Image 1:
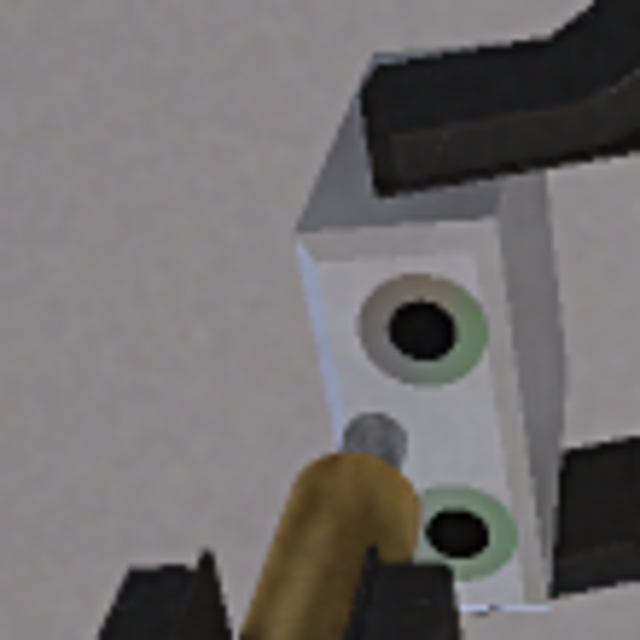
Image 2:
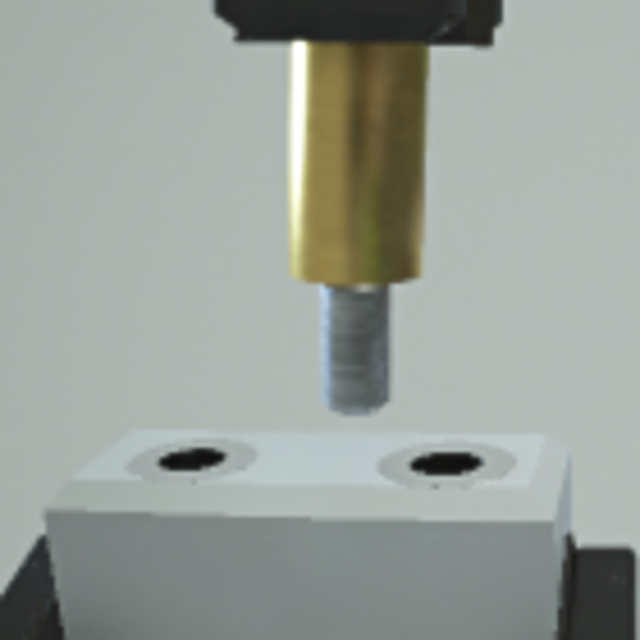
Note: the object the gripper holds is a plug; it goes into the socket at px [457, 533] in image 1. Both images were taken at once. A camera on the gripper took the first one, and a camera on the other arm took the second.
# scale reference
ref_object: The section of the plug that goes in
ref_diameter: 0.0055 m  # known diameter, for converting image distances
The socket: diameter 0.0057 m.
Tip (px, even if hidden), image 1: [377, 436]
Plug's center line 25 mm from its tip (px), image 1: [322, 623]
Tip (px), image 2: [356, 409]
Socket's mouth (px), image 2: [192, 460]
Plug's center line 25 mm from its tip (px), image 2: [359, 93]
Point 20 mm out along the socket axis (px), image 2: [170, 208]
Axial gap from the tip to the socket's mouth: 2.9 mm
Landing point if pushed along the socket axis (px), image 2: [358, 444]
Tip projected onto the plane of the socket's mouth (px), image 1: [382, 416]
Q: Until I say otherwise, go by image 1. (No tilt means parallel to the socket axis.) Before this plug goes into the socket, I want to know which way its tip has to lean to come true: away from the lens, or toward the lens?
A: Toward the lens
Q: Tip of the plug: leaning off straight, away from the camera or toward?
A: Away
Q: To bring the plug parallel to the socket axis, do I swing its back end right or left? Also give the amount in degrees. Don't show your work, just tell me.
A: Right, 1°
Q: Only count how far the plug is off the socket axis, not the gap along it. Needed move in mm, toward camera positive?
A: -10.7 mm
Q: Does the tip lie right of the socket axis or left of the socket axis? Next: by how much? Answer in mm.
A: Left, 8.4 mm
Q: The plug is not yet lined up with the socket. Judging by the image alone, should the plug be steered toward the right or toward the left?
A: Toward the right
